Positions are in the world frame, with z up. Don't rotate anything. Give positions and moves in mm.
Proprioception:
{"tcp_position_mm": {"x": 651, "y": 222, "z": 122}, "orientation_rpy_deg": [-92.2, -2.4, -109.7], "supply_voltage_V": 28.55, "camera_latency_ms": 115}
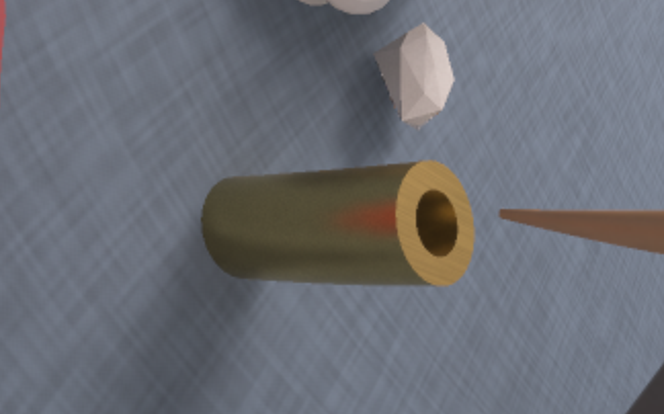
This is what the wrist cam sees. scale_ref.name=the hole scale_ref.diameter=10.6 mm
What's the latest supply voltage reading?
28.55 V
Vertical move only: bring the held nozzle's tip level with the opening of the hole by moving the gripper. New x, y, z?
{"x": 651, "y": 222, "z": 109}
